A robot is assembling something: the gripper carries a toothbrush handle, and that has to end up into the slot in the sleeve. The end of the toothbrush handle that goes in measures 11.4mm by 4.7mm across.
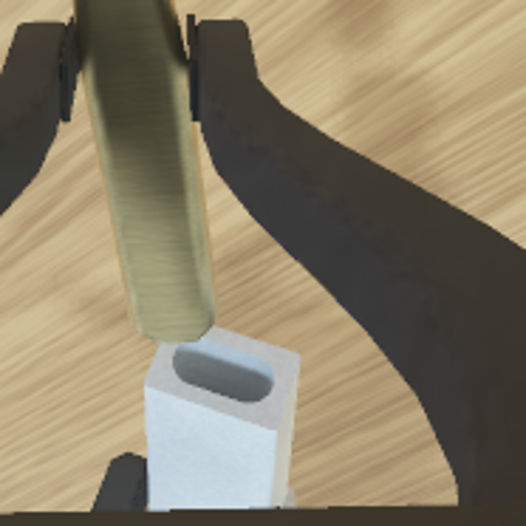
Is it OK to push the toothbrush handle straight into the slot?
No. Swing the toothbrush handle's back end 5° right, pivoting on its leading end. Roll it 22° clockwise, as seen from its back end. Move the toothbrush handle 5.9 mm right and 1.1 mm toward the camera. Then push it straight in.
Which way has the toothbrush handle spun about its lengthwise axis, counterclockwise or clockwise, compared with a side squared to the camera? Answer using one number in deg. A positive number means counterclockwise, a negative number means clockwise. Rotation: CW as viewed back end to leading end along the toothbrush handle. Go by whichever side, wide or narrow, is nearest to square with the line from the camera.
-7
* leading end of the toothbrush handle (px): (177, 333)
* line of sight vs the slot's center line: 31°
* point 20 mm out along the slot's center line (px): (226, 278)
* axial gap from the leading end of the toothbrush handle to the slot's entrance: 6.3 mm
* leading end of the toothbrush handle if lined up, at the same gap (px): (224, 342)
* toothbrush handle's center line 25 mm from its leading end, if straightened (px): (177, 210)
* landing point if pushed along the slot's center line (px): (178, 360)
